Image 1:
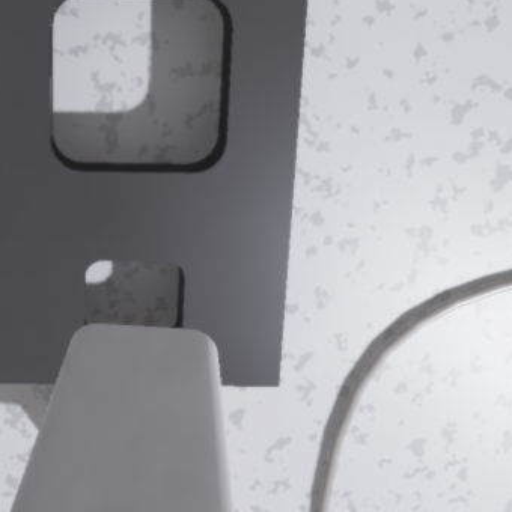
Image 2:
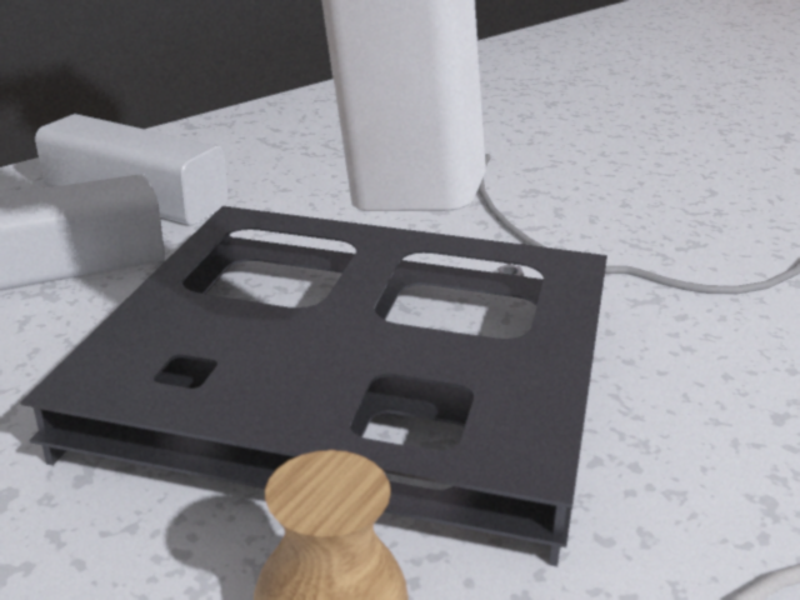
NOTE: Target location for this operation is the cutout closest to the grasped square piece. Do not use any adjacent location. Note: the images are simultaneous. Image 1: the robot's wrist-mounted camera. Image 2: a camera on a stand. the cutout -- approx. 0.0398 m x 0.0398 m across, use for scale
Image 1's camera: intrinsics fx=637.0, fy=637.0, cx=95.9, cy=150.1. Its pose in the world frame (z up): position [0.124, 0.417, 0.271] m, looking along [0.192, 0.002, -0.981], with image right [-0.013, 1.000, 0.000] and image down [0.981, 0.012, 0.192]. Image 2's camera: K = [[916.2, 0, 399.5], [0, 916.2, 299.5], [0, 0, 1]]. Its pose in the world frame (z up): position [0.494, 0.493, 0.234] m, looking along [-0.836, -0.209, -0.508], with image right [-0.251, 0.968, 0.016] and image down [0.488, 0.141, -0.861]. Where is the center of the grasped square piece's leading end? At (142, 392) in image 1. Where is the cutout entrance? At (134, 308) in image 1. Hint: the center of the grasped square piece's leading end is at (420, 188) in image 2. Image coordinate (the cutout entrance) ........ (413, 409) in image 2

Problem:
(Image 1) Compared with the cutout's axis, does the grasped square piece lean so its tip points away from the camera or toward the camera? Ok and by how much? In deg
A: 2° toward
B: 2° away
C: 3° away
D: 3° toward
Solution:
B

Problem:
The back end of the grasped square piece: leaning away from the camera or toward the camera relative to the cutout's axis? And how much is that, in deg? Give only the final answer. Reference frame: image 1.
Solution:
2° toward

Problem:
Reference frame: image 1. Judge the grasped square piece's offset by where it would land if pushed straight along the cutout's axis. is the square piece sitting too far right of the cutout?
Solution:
no

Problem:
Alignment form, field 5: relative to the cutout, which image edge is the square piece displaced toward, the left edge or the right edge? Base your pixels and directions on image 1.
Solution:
Left edge

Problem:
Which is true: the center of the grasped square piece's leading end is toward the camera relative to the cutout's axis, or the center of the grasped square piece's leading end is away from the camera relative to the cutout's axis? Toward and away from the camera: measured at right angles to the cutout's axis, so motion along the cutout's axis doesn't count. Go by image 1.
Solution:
Toward

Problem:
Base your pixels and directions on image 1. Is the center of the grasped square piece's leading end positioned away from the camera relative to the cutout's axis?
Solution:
No

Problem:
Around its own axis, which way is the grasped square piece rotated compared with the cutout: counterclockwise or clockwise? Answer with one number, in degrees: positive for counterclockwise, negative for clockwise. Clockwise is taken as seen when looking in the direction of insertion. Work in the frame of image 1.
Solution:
1

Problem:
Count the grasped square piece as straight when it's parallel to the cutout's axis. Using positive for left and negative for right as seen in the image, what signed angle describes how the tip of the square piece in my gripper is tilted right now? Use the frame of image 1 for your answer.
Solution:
-7°

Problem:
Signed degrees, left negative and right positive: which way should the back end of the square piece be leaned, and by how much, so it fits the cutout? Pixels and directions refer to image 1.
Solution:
+7°

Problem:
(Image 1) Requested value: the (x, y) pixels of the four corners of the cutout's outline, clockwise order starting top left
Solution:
(85, 260), (185, 261), (181, 354), (84, 353)

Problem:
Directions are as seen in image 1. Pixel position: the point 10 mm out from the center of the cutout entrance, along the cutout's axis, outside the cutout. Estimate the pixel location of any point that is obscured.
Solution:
(135, 319)

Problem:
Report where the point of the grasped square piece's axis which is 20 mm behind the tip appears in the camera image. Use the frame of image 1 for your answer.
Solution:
(137, 437)

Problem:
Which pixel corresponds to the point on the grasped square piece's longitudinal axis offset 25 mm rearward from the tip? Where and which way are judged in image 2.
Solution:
(412, 114)

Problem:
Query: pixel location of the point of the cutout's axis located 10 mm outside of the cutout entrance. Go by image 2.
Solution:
(414, 387)

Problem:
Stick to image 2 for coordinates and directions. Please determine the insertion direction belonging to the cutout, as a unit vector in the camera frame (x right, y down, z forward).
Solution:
[-0.02, 0.86, 0.51]

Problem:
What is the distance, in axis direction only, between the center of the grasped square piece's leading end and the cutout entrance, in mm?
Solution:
81.0

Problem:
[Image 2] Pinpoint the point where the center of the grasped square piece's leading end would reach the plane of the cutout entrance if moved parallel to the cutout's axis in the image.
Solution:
(414, 388)

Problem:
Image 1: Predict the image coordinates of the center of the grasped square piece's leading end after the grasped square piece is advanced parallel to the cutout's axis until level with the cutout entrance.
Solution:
(128, 277)

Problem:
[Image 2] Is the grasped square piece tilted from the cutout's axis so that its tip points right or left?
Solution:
Right
